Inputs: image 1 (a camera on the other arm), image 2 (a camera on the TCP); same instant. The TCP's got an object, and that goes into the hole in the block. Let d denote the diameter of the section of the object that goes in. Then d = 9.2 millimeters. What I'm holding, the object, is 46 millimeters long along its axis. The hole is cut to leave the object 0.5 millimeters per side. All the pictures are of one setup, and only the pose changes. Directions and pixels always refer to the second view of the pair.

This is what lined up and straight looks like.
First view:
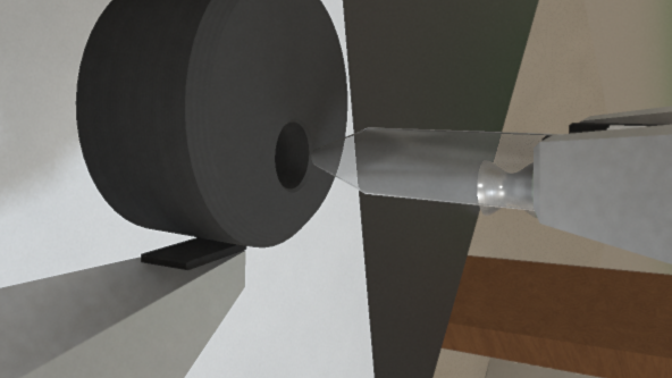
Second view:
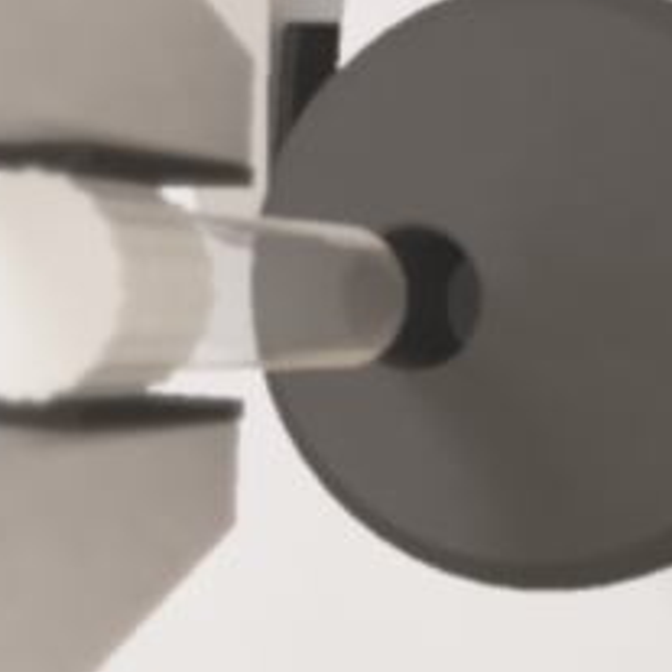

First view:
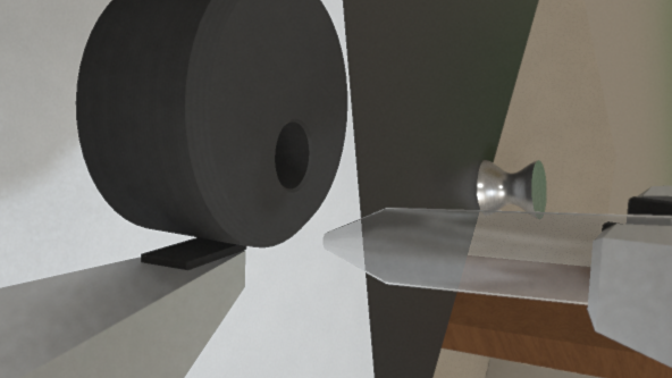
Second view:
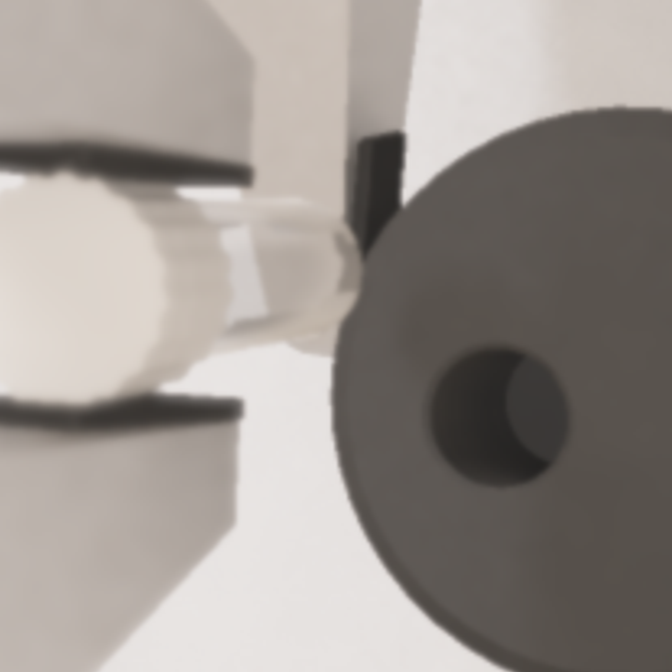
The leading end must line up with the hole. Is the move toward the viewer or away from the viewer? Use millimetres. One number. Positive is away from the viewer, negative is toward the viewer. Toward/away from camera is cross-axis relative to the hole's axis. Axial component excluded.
-7

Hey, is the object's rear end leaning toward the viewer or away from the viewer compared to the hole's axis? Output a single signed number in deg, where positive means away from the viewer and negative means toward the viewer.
-4
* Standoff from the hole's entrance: 11 mm

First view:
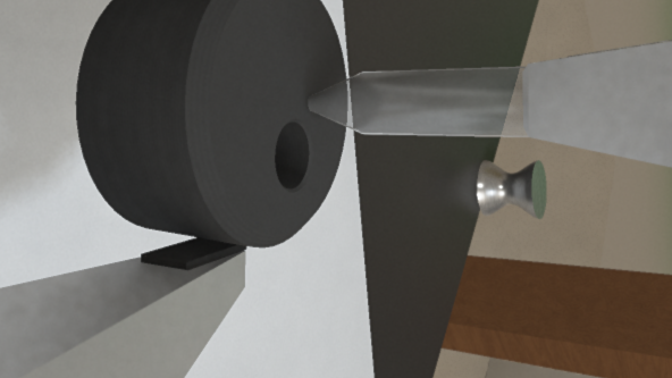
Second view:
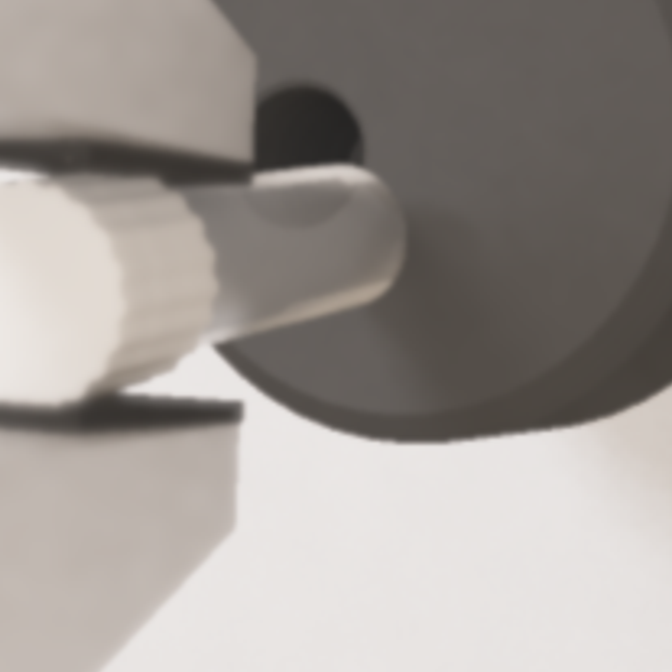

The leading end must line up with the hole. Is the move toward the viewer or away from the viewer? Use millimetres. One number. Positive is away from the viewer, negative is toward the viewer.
8
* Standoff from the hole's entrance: 0 mm

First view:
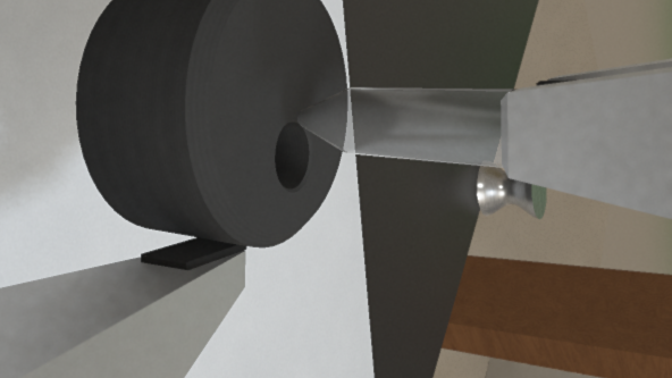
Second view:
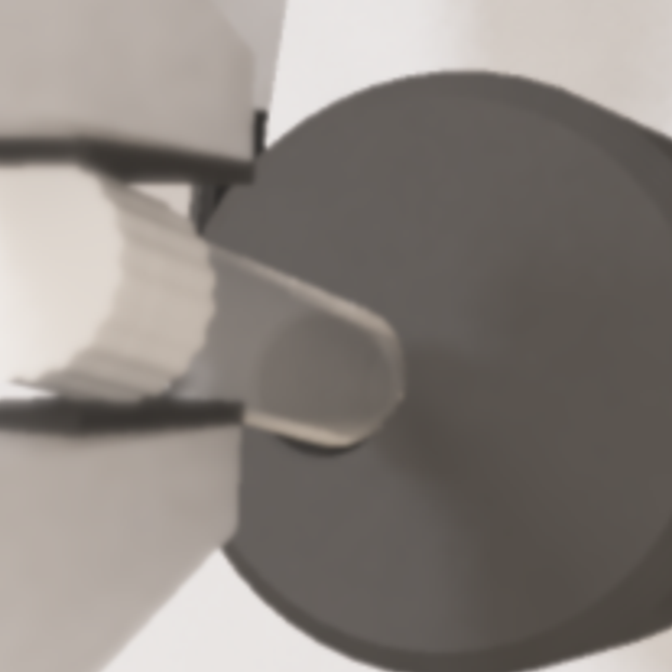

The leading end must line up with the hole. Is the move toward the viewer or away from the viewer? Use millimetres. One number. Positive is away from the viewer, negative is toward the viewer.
6

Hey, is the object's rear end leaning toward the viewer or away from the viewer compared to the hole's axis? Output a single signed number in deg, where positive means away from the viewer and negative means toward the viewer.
0
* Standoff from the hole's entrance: 1 mm
